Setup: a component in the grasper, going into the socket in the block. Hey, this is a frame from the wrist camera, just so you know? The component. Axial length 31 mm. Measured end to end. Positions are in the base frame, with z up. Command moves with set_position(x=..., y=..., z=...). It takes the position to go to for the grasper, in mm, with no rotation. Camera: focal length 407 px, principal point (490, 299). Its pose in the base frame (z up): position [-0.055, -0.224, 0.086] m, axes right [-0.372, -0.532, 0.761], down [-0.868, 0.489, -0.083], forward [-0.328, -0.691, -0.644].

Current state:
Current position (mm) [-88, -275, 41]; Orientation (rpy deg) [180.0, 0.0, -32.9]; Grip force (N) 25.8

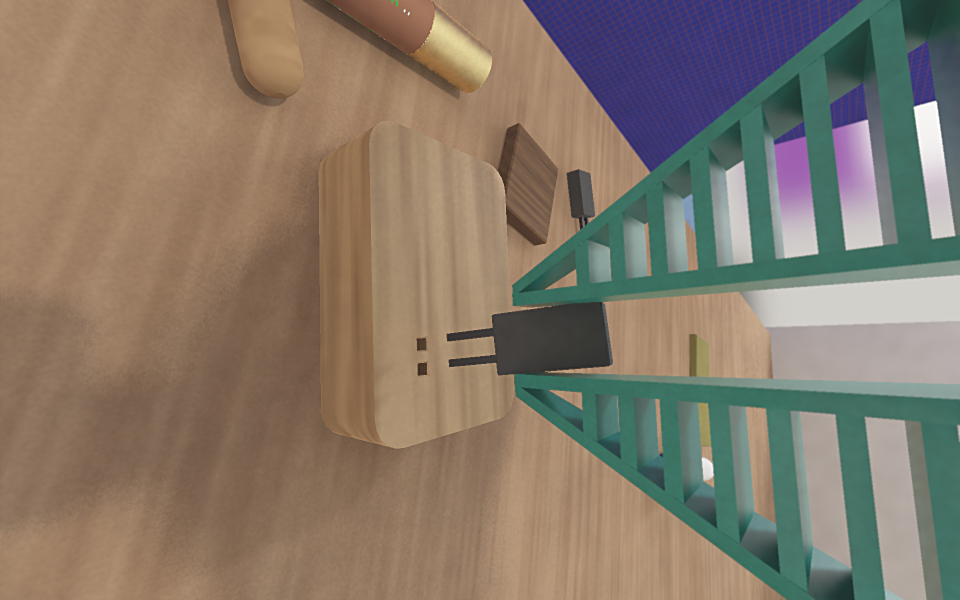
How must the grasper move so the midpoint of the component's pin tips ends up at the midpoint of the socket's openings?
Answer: set_position(x=-88, y=-273, z=35)
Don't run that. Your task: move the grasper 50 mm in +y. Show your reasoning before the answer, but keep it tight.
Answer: Now at [-88, -275, 41]
Move by [0, 50, 0]
x: -88 + 0 = -88
y: -275 + 50 = -225
z: 41 + 0 = 41
Final answer: set_position(x=-88, y=-225, z=41)
